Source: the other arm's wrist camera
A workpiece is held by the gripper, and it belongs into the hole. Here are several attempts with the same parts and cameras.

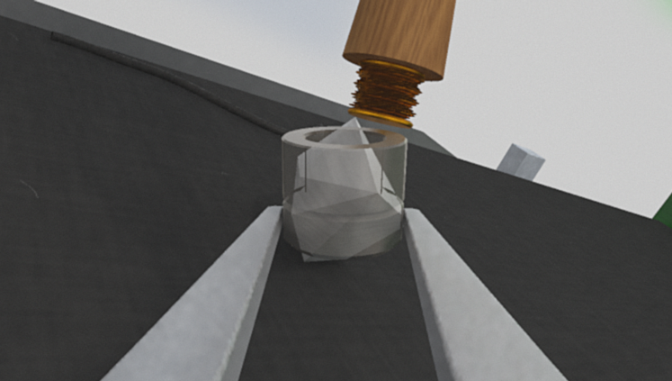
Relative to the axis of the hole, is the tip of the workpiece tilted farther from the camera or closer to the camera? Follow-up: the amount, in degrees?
closer, 12.1°
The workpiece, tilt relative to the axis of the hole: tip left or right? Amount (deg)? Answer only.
left, 11.8°
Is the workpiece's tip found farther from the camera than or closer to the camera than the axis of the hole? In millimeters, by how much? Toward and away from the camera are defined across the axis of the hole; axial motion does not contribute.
farther, 8 mm
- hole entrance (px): [344, 136]
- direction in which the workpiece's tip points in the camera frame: [-0.23, 0.97, 0.12]

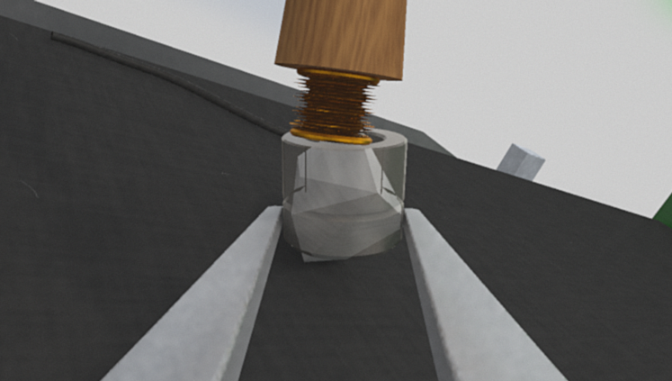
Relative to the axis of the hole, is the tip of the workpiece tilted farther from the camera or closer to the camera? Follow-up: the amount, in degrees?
closer, 6.9°
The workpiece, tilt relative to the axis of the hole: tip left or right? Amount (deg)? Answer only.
left, 6.1°
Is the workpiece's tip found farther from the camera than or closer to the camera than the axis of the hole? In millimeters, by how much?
closer, 16 mm
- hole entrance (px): [344, 136]
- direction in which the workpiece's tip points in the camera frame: [-0.12, 0.97, 0.20]

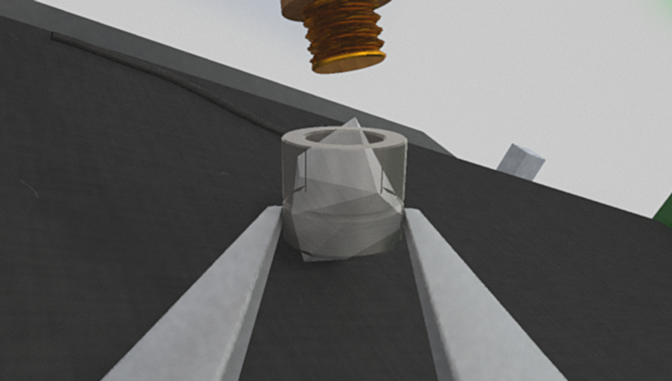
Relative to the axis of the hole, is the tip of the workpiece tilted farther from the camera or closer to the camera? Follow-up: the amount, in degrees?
closer, 12.8°
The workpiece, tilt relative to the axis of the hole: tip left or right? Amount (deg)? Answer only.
right, 10.8°
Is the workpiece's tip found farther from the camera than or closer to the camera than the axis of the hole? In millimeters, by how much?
closer, 2 mm
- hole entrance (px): [344, 136]
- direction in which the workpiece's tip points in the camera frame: [0.17, 0.98, 0.10]

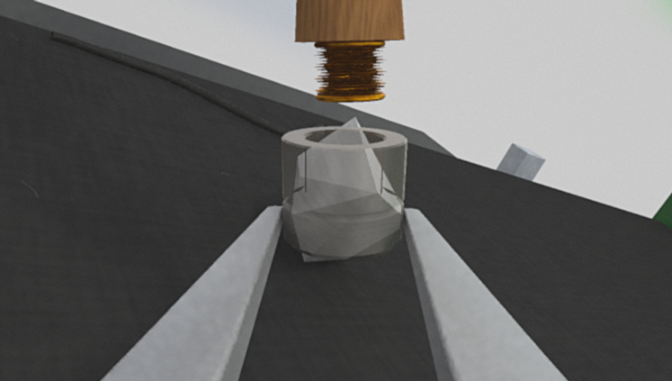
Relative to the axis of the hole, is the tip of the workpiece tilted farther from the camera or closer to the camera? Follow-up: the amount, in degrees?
closer, 1.5°
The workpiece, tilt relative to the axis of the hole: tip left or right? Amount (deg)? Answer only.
right, 2.2°
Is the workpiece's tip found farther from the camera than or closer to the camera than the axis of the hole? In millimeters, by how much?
farther, 5 mm
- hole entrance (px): [344, 136]
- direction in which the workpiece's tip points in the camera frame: [0.02, 0.96, 0.29]

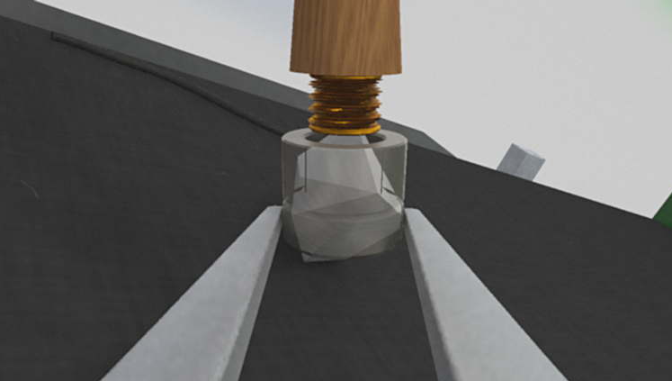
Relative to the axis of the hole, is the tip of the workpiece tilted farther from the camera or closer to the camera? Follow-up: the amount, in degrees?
0.0°
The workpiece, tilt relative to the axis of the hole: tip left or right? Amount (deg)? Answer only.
0.0°
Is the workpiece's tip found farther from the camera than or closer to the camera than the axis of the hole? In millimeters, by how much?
0 mm
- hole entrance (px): [344, 136]
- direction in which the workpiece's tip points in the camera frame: [-0.02, 0.95, 0.32]
